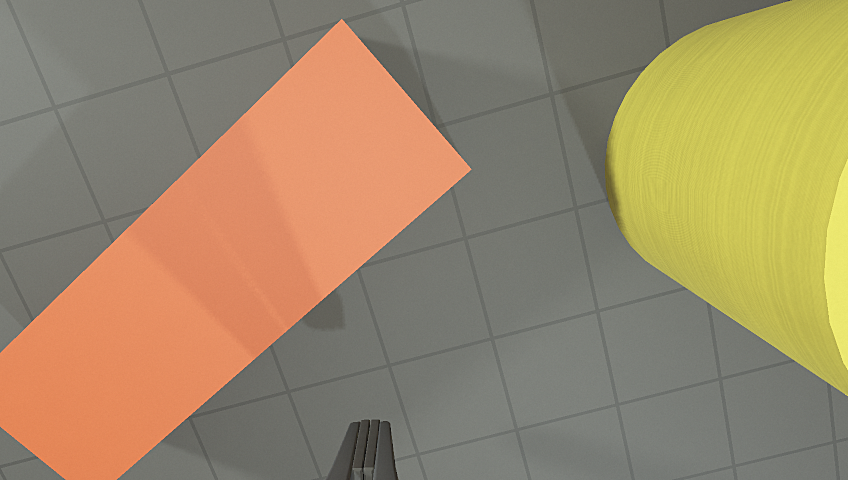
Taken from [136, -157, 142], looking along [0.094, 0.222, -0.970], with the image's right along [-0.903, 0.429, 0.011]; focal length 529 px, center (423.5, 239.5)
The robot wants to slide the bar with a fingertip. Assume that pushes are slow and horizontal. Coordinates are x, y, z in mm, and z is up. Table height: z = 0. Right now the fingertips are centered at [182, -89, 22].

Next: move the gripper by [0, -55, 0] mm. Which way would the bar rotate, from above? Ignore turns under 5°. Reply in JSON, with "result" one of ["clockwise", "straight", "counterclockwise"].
{"result": "counterclockwise"}

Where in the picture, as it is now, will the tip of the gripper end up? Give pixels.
[264, 245]

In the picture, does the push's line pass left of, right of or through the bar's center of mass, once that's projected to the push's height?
Right of it
